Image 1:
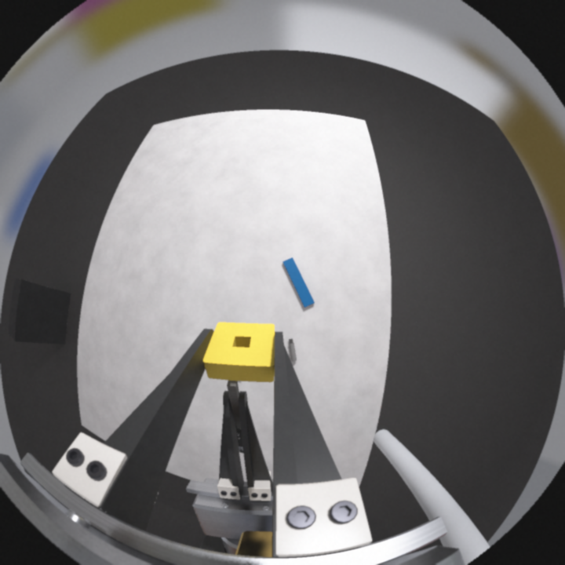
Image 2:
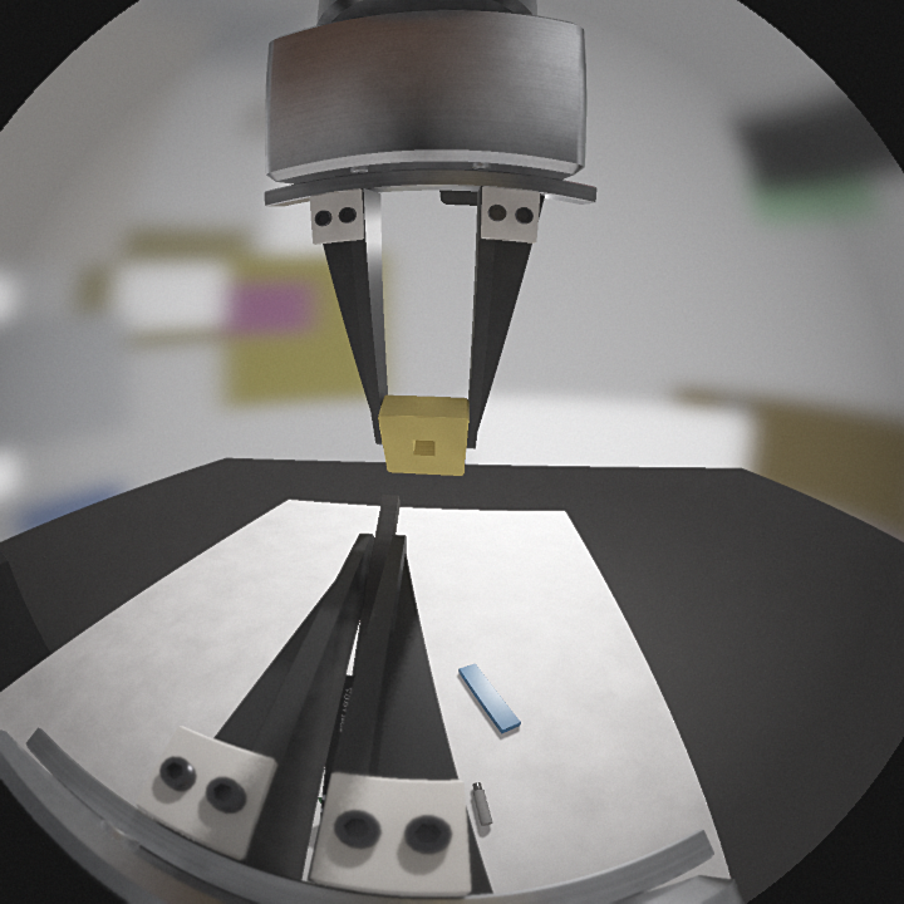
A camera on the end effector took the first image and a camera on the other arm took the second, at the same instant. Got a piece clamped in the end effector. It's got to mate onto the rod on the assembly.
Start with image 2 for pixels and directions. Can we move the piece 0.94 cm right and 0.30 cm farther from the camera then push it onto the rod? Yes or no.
No. That move goes the wrong way. Move the piece 0.94 cm left and 0.30 cm farther from the camera. Then guide it straight on.
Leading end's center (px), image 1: [243, 358]
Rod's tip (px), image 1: [232, 382]
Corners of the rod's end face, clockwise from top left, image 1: [228, 378], [237, 379], [235, 386], [226, 385]
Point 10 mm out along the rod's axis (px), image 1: [230, 372]
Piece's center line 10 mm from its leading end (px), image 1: [242, 345]
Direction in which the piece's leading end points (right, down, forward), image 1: [-0.02, 0.91, 0.42]
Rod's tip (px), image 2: [391, 499]
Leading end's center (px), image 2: [424, 448]
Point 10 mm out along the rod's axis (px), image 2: [395, 478]
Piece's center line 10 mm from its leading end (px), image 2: [426, 431]
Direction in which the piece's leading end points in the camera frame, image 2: [-0.06, 0.75, -0.66]
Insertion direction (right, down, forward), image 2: [-0.06, 0.75, -0.66]
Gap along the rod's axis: 2.52 cm
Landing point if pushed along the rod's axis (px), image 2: [417, 499]
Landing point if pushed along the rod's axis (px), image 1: [246, 385]
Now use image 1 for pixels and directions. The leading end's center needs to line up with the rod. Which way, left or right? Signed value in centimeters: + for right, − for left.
-0.91
